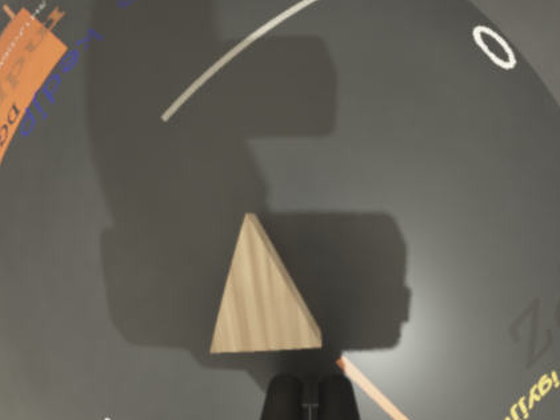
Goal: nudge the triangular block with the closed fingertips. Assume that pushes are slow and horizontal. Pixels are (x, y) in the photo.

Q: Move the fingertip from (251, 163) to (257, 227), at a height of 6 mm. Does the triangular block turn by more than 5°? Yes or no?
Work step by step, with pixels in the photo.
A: In the photo, it goes mostly down.
The center of mass is at (261, 302).
The push's line passes through the center of mass.
Pushing down, through the center of mass, slides it with almost no turn.
Answer: No
